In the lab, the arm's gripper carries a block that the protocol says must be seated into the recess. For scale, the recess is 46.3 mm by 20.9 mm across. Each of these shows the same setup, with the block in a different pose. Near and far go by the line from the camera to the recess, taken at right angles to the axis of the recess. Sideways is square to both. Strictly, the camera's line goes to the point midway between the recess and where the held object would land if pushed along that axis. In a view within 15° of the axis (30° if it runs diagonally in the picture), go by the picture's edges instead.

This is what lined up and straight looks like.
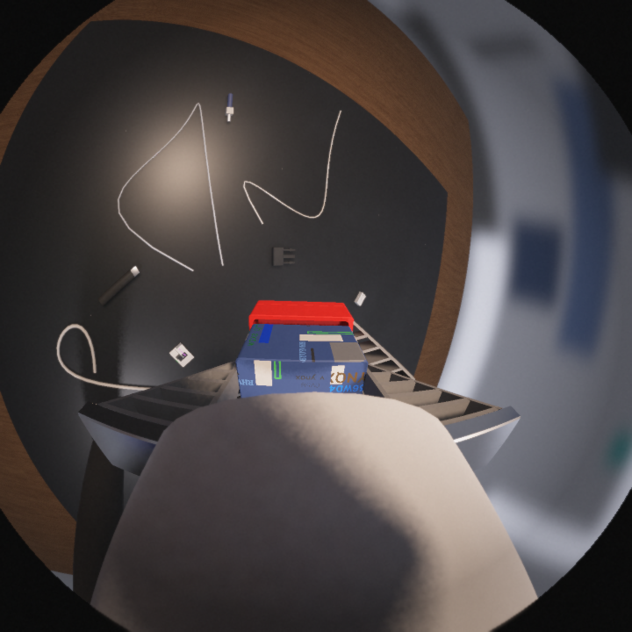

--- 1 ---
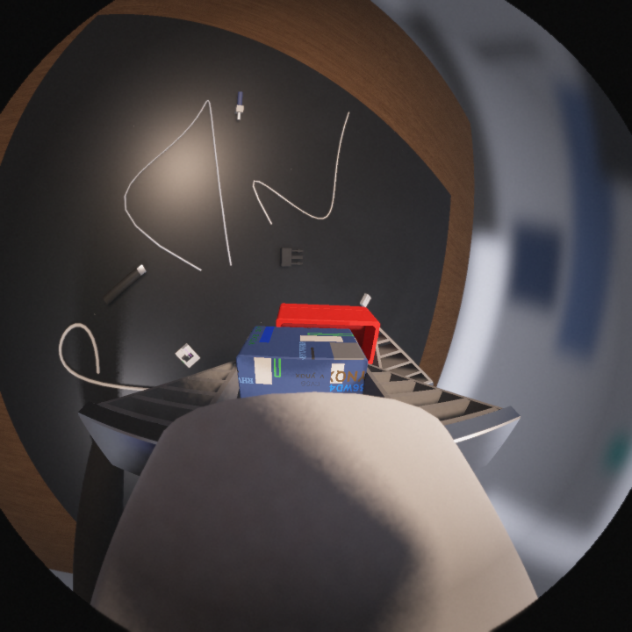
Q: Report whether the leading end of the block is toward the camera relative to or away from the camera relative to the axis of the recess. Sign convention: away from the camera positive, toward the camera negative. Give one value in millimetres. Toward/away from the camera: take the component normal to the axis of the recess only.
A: -1.9

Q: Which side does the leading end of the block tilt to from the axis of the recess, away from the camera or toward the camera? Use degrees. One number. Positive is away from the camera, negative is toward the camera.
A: 4

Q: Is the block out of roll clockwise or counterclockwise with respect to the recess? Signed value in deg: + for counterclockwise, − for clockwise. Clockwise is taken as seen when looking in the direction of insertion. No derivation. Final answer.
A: 1

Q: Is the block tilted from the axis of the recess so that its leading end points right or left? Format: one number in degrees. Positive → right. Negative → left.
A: 0

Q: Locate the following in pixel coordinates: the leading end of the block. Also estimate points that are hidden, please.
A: [301, 347]

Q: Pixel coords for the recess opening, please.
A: [327, 344]

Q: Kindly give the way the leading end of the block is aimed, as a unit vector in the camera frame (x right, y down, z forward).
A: [-0.03, -0.26, 0.96]

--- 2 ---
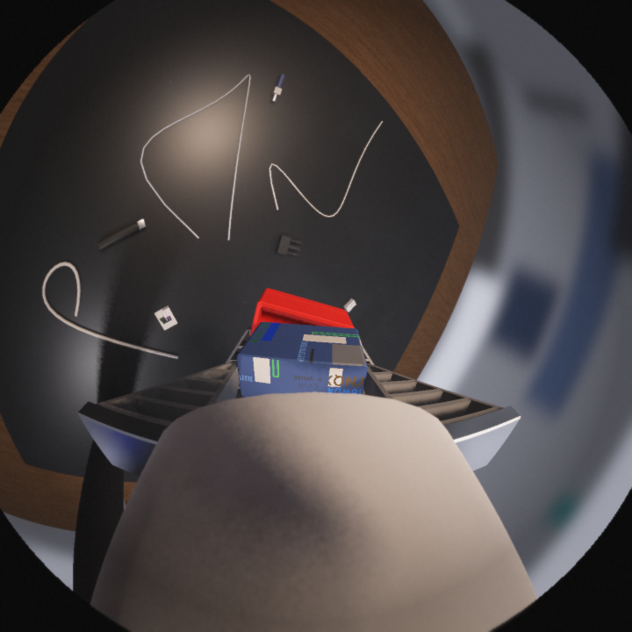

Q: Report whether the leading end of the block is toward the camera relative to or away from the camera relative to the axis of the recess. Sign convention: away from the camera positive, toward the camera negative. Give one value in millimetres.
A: -0.4

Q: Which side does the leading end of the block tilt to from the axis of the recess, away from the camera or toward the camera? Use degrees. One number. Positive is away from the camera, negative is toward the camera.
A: 2

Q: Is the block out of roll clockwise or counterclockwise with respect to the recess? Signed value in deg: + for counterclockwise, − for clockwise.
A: 15

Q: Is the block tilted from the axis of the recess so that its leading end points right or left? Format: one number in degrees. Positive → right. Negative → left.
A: 6

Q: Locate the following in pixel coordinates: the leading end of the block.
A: [307, 344]

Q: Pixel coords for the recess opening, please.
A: [300, 336]

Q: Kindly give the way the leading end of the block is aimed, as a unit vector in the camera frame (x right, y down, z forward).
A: [0.08, -0.33, 0.94]

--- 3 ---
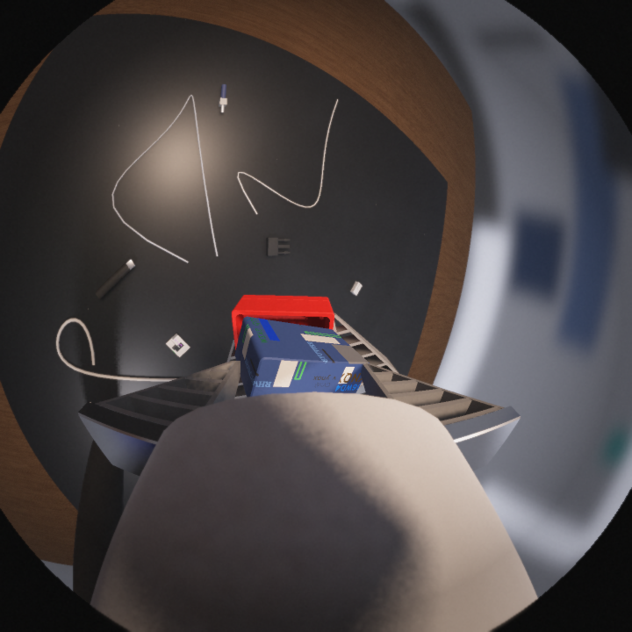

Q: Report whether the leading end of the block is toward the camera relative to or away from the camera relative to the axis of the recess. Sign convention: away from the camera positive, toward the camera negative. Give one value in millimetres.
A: -1.0

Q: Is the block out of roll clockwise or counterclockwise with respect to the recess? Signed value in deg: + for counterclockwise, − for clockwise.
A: -17

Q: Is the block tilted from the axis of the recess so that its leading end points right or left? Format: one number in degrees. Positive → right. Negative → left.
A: -22

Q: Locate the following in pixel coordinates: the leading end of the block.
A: [286, 342]

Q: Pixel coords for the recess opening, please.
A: [282, 334]

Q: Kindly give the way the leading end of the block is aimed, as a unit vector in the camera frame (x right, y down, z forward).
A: [-0.41, -0.38, 0.83]

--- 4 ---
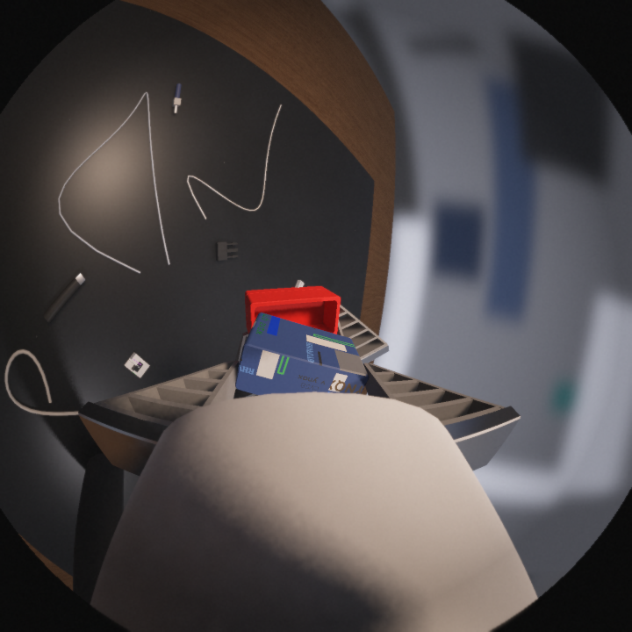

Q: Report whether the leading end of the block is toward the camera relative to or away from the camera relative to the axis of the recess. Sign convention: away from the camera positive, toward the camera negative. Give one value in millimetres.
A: 0.2

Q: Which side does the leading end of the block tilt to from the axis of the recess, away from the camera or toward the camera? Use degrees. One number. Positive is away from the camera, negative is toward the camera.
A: 13

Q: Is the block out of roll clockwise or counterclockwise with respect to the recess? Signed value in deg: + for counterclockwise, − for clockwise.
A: -16

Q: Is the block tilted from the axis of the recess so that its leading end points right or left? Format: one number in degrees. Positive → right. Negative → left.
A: 15

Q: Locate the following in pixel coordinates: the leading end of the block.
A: [300, 344]

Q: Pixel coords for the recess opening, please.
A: [298, 321]

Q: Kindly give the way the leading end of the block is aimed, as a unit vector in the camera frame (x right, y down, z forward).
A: [-0.05, -0.33, 0.94]

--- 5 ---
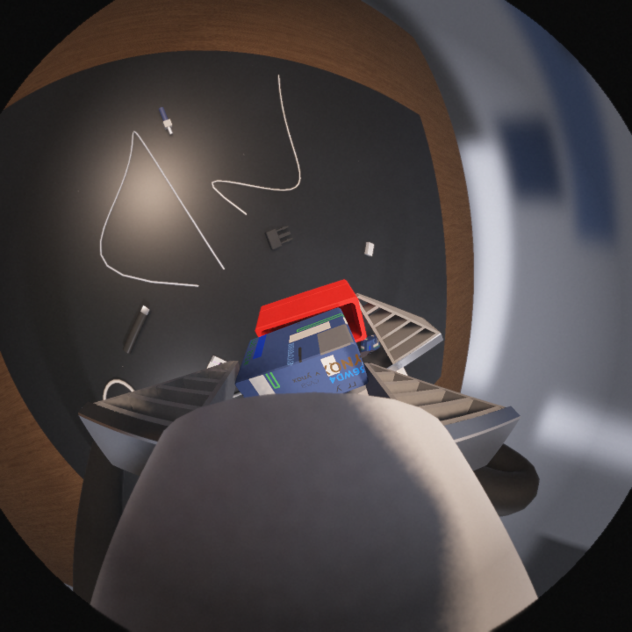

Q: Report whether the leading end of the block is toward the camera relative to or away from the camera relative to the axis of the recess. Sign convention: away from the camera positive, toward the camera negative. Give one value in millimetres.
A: 1.0

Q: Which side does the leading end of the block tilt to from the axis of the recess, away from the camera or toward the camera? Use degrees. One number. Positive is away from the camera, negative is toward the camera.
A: 5

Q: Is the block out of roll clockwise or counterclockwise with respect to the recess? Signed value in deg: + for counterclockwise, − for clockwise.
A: 3

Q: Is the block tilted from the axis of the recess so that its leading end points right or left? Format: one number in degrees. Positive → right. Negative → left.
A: 1

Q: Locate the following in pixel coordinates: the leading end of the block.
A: [300, 342]

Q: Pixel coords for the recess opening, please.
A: [312, 334]

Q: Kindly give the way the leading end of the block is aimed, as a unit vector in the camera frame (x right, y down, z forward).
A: [-0.05, -0.38, 0.92]

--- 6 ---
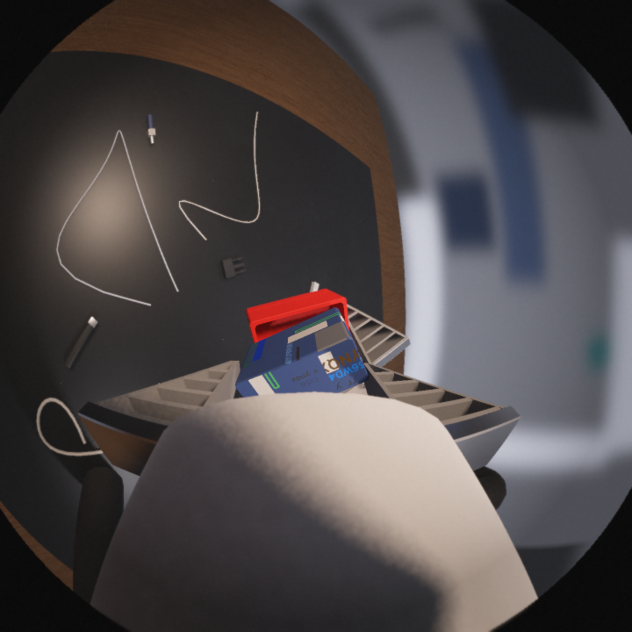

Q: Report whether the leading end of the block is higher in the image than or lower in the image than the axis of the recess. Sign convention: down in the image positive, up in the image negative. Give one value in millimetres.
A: 2.7

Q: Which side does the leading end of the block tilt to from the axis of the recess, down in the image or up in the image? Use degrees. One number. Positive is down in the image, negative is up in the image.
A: -2

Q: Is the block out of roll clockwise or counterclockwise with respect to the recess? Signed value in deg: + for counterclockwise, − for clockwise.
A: 16

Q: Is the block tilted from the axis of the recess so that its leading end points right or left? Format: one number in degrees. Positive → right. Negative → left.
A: 17

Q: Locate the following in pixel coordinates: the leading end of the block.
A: [300, 344]

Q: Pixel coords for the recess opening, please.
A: [304, 332]

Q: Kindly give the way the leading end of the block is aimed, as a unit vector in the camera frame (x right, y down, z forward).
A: [-0.05, -0.33, 0.94]

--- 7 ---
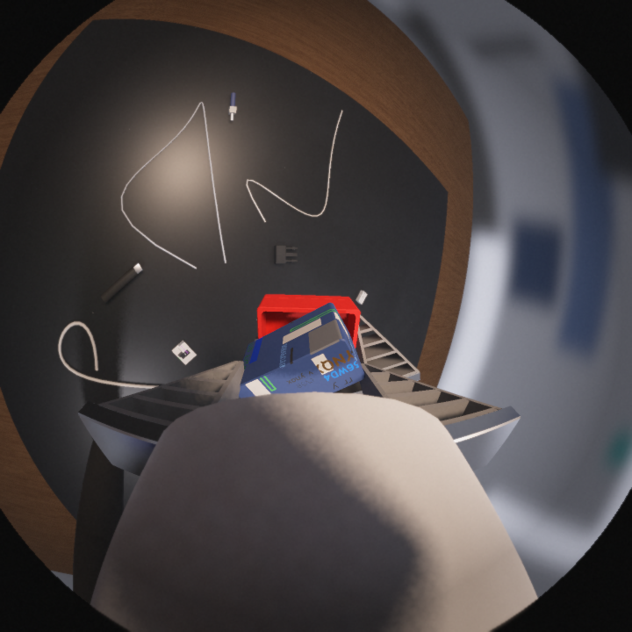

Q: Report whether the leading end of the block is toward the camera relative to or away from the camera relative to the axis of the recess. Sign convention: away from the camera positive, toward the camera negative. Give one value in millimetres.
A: 0.7

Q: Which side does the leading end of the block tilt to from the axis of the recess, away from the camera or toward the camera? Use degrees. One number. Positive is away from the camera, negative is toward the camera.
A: -5

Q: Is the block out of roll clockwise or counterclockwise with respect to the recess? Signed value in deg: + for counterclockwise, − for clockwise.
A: 32

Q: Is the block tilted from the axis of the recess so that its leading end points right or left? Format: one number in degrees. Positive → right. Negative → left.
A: 0

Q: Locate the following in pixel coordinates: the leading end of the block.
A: [297, 340]

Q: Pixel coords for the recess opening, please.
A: [308, 332]

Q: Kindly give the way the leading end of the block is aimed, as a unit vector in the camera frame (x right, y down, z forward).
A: [-0.04, -0.41, 0.91]
